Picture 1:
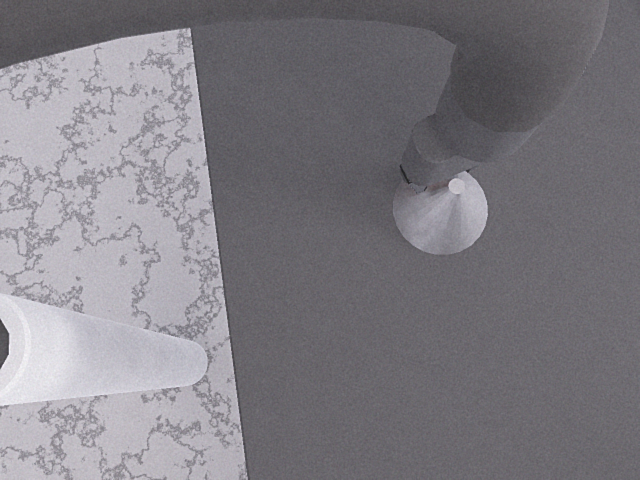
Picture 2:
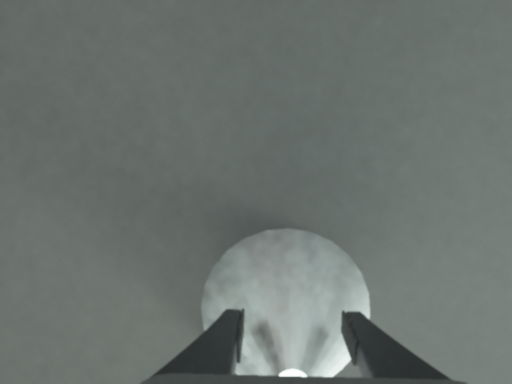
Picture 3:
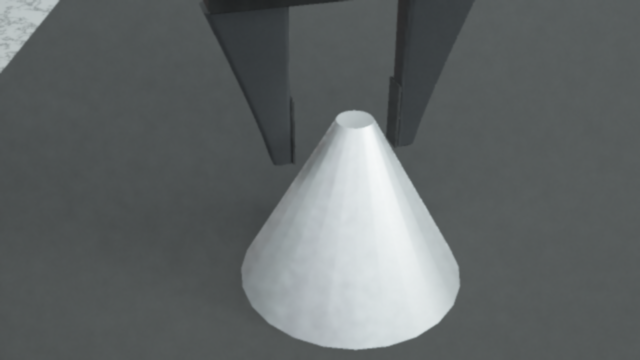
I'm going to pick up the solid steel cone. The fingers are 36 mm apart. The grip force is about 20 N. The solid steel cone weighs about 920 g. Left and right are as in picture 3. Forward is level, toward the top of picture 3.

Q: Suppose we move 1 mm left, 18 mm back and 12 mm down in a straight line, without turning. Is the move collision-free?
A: No.
